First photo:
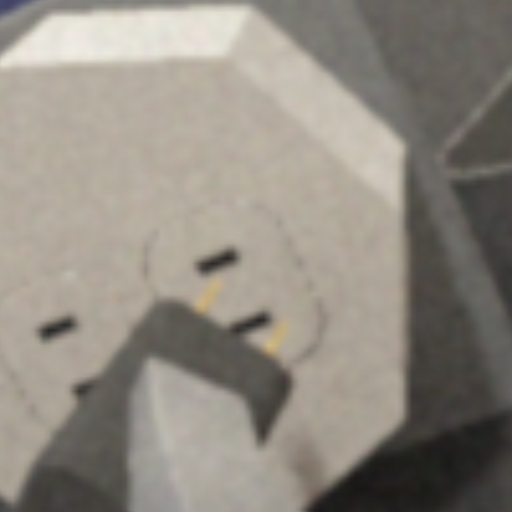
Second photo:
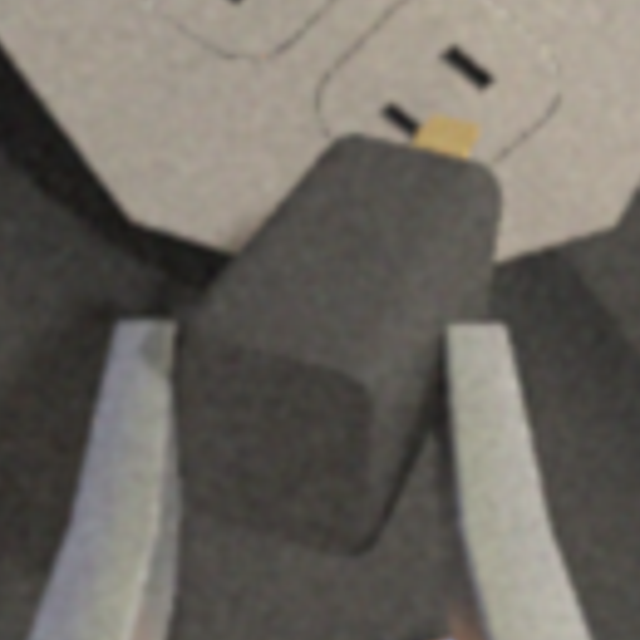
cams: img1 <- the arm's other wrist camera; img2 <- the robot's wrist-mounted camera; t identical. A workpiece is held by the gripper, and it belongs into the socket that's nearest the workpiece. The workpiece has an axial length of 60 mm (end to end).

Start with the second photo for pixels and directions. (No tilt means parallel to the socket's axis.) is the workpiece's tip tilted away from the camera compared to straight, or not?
yes

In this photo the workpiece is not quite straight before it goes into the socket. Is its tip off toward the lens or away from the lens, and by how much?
Away from the lens, 7°

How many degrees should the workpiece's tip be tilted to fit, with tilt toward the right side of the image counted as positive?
-11°

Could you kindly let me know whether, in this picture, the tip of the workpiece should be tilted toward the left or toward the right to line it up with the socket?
The tip should be tilted toward the left.

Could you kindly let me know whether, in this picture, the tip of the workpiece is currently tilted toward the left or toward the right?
The tip is tilted toward the right.

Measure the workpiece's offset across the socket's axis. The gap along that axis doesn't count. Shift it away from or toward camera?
Toward

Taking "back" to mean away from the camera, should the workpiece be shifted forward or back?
forward

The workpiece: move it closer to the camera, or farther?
Closer

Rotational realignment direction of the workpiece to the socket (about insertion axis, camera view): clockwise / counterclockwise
clockwise

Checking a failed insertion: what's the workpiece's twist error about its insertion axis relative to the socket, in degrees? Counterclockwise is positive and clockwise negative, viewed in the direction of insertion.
37°

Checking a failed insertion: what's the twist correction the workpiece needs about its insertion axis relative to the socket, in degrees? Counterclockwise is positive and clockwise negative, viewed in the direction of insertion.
-37°

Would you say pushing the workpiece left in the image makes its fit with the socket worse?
No

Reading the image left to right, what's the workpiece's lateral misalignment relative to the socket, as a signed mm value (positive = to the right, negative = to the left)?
+3.7 mm

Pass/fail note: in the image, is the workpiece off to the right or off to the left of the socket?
Off to the right
